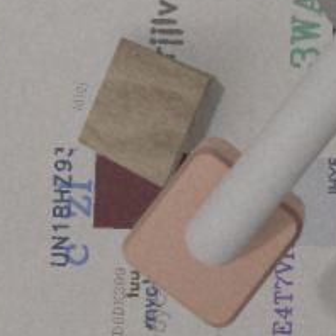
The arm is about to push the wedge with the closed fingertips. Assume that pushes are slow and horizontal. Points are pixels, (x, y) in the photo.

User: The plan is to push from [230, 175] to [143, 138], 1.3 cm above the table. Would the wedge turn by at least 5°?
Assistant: Yes
